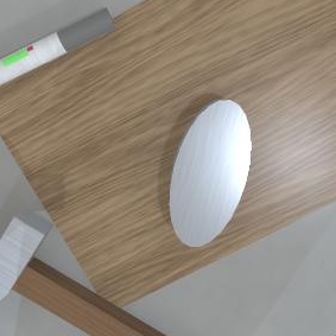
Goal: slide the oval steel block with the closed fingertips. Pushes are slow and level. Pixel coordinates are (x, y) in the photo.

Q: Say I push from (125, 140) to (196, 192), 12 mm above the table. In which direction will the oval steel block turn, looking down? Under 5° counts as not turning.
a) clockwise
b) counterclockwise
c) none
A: b
